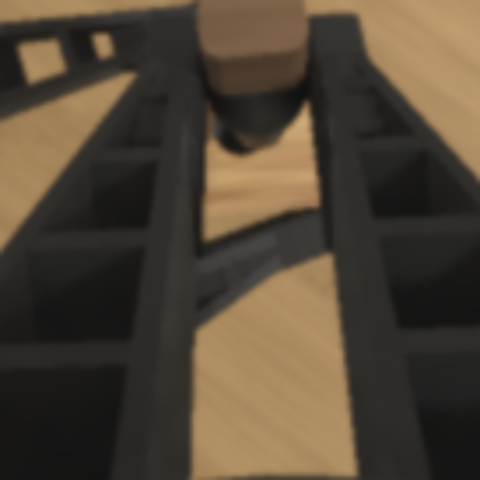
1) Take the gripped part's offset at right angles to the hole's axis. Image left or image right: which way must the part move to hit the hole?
Image left
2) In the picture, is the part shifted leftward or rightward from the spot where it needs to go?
It's shifted rightward.
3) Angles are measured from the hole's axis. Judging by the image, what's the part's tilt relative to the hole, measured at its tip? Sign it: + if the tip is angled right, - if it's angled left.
3°
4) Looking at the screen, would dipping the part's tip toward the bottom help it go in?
No
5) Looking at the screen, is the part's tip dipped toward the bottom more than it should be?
Yes
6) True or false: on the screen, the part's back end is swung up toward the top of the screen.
True
